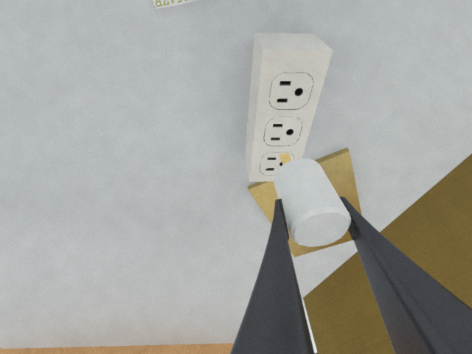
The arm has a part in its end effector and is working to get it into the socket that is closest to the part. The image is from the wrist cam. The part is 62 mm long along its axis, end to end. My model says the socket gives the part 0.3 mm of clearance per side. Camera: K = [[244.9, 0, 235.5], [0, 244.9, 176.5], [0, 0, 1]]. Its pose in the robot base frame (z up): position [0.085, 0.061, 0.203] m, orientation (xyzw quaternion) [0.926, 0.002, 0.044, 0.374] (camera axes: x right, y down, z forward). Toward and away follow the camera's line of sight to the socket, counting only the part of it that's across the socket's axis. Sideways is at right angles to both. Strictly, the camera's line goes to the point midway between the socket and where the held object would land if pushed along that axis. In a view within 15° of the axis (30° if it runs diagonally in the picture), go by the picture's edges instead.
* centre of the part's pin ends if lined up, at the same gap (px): (293, 159)
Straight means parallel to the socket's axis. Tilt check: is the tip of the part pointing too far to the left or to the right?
left
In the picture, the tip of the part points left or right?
left
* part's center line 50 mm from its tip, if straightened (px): (311, 218)
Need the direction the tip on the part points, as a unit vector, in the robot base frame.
[0.00, -0.10, -1.00]
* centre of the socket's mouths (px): (282, 132)
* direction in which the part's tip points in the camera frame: [-0.08, -0.62, 0.78]
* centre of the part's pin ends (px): (290, 161)
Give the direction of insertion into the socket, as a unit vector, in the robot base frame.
[0.00, 0.00, -1.00]
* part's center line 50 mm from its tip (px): (313, 212)
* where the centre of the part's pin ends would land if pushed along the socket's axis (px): (280, 133)
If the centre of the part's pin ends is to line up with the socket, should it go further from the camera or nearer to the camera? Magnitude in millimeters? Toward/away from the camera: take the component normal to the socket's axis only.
nearer, 0.1 mm
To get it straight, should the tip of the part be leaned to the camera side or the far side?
Lean it 5° to the camera side.
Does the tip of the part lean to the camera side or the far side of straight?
It leans to the far side, by 5°.
